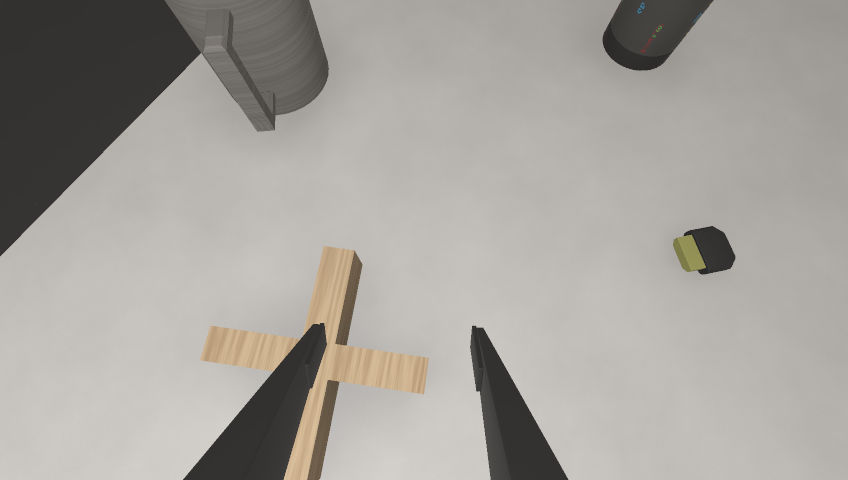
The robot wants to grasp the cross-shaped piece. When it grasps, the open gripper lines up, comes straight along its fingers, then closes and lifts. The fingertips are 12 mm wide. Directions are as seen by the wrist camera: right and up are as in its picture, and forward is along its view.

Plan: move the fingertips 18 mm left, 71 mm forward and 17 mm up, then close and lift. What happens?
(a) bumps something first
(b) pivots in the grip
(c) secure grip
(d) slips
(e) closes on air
a

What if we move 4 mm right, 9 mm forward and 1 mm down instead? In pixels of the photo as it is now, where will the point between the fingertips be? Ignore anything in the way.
(407, 333)

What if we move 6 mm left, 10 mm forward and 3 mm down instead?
(387, 336)
